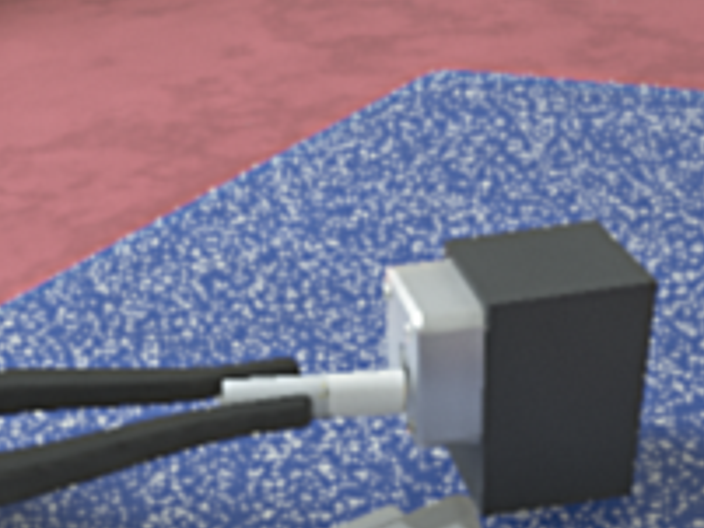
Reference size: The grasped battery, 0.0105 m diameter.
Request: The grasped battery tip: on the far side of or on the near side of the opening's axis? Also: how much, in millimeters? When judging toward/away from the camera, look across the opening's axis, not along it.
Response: Can't tell exactly from this view: somewhere between 14 mm to the near side and 5 mm to the far side. A closer look or another angle would help.

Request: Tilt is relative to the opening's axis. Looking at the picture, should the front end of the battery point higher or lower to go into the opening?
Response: higher

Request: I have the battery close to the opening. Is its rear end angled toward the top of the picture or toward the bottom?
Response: Top

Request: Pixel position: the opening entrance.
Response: (404, 367)

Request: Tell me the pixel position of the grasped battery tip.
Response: (404, 392)

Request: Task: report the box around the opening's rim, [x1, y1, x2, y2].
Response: [399, 344, 409, 390]

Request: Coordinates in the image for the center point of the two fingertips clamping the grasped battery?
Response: (306, 389)

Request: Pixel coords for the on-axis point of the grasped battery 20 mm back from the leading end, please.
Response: (322, 397)

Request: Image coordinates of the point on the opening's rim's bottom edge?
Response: (406, 390)

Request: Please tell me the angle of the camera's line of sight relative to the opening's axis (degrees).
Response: 79

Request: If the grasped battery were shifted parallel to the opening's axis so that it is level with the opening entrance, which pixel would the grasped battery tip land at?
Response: (409, 391)

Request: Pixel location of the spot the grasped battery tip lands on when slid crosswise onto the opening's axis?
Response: (399, 368)

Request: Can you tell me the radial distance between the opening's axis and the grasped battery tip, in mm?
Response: 7
